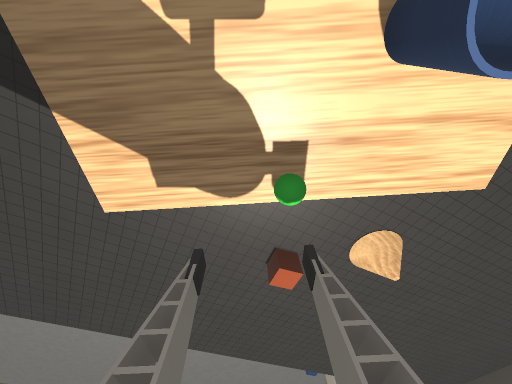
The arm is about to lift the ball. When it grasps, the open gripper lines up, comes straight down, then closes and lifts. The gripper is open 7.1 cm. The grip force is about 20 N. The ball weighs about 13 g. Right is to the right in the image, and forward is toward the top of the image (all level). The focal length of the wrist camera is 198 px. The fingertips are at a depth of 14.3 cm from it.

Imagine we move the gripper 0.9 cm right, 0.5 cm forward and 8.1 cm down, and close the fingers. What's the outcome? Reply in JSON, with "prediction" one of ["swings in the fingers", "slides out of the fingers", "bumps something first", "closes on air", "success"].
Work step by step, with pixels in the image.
Open fingertips: [227, 194] and [293, 192]
Their height above the table: 1.9 cm
Way in: a finger hits the ball at [297, 197].
Answer: {"prediction": "bumps something first"}
